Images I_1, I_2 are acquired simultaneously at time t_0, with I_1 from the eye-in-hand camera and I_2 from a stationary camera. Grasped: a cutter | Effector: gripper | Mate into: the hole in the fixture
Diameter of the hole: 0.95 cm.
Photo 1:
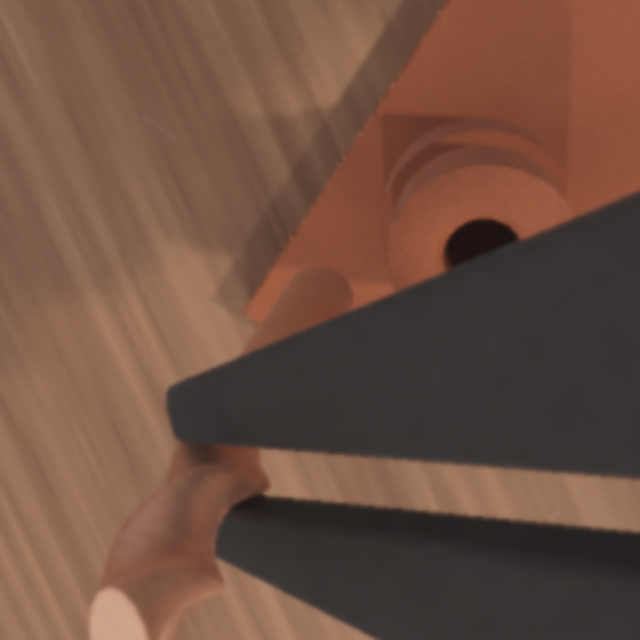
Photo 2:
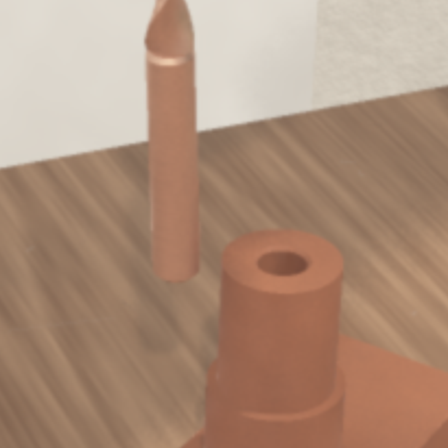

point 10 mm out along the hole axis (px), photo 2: x=284, y=214
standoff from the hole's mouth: 0.4 mm

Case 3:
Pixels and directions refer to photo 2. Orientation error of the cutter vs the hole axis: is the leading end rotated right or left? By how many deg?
2.7° right

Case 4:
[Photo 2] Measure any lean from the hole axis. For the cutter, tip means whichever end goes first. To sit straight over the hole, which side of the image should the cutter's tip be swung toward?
Left
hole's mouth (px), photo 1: x=482, y=256
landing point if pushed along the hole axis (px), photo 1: x=319, y=298
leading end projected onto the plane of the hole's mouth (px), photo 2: x=176, y=273
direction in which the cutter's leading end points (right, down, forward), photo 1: [0.36, -0.27, 0.89]
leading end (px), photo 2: x=176, y=271
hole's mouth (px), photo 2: x=282, y=260
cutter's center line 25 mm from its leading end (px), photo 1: x=291, y=347

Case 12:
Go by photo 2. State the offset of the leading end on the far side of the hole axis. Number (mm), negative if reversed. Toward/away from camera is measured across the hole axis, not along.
-5.9

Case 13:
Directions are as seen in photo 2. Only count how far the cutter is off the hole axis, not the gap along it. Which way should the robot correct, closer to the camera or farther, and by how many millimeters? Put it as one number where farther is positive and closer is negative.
+5.9 mm
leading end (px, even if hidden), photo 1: x=319, y=298
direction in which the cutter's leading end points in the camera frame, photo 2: [-0.01, 0.89, 0.46]
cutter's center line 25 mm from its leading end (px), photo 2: x=173, y=156
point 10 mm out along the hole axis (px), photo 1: x=485, y=270
